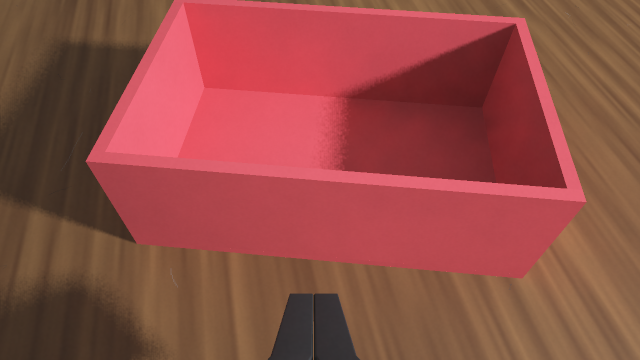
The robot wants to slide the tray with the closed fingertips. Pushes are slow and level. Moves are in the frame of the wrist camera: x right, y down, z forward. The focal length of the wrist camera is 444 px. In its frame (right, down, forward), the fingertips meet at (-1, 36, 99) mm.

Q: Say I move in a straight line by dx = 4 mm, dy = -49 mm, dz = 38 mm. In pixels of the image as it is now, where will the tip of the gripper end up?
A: (329, 138)

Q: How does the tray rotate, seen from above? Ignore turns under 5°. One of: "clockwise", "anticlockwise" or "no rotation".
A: no rotation

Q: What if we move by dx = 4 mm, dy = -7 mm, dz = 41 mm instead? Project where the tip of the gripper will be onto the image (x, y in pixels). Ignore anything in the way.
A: (329, 270)

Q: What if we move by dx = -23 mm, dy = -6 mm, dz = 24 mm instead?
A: (231, 288)
